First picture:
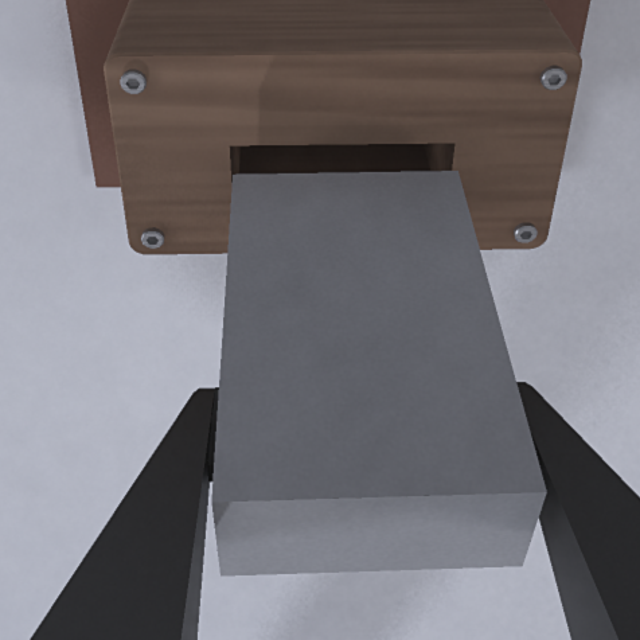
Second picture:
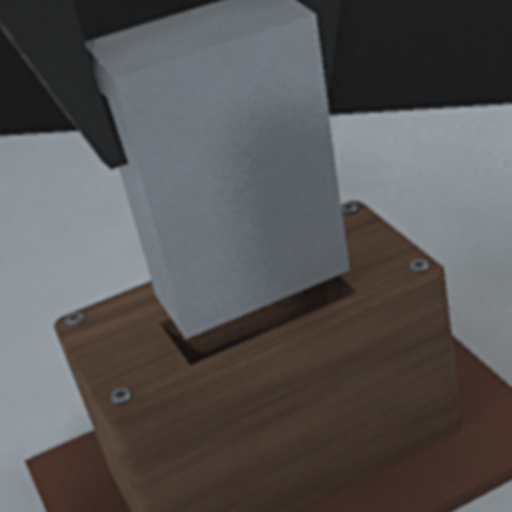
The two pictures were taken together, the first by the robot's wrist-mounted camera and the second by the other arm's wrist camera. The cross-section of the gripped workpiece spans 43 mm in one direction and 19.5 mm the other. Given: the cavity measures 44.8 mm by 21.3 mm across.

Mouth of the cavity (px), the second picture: [258, 307]
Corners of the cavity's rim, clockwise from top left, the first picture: [229, 145], [455, 143], [445, 227], [234, 230]
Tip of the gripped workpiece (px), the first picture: [344, 210]
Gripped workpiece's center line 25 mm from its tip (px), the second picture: [234, 195]
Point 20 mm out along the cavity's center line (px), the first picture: [347, 251]
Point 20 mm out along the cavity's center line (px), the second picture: [241, 238]
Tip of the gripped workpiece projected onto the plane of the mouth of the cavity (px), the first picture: [342, 188]

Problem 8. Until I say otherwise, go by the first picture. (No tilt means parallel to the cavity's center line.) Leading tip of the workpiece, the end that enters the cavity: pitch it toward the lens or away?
Away

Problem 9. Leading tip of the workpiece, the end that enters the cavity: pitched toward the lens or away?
Toward the lens
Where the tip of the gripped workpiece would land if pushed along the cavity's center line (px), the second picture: [259, 307]
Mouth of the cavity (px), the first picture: [341, 188]
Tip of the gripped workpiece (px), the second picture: [252, 282]
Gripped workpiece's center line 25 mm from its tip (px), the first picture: [353, 307]

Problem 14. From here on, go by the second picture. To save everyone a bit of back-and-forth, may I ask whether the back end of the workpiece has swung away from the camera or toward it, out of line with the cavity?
Toward

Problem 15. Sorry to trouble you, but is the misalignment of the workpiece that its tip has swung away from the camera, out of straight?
Yes
